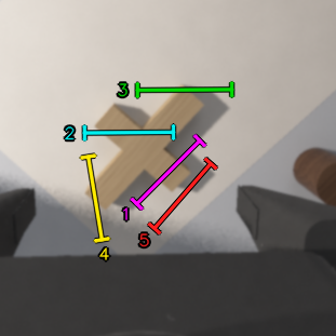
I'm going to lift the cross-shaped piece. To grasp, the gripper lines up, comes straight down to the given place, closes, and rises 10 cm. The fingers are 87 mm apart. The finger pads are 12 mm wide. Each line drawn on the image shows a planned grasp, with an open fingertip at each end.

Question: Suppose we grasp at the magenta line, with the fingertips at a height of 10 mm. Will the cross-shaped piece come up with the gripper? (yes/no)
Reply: yes
